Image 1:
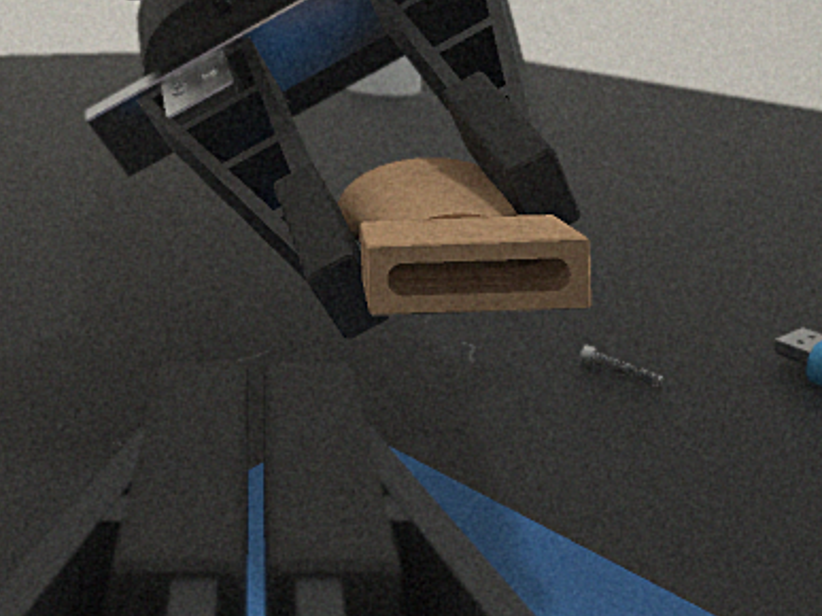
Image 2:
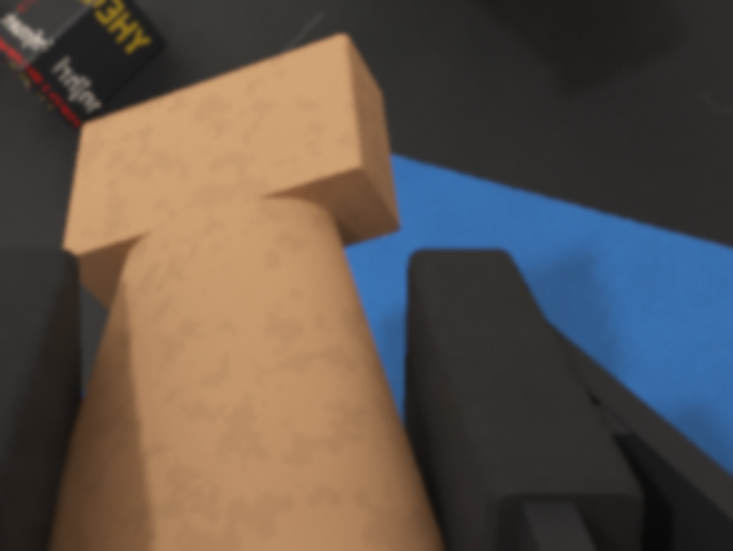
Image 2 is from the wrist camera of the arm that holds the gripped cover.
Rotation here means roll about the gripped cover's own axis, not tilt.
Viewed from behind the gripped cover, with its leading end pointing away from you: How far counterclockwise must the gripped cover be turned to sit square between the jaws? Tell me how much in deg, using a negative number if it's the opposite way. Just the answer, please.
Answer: -26
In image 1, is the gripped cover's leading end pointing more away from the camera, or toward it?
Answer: toward
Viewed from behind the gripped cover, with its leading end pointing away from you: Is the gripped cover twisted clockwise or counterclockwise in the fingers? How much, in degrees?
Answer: counterclockwise, 26°
